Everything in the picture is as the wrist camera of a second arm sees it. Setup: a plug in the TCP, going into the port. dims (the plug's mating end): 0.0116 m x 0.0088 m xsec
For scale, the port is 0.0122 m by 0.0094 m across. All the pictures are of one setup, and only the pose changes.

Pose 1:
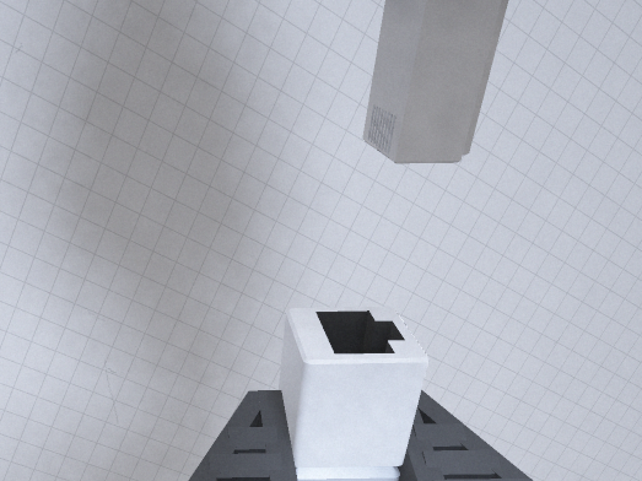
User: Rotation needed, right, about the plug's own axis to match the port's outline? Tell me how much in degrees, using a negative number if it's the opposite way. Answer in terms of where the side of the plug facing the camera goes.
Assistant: -2
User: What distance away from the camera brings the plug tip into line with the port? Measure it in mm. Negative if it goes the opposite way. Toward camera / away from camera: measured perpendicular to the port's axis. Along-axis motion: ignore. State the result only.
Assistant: 0.1
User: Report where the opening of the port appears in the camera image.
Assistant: x=352, y=331
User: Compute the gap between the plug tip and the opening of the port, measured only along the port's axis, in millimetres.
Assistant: 21.4 mm

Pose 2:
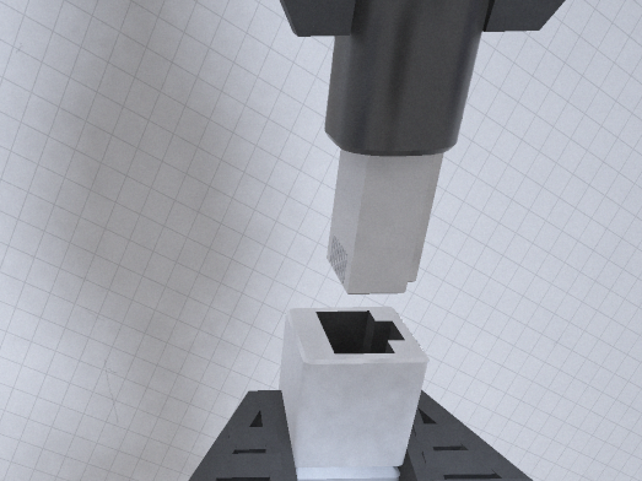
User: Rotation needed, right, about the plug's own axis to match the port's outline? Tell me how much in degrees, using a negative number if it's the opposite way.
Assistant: 0
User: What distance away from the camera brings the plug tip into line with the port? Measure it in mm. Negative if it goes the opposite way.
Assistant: 0.1
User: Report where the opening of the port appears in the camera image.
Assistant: x=352, y=331
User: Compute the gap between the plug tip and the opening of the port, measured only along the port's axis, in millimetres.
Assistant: 7.4 mm
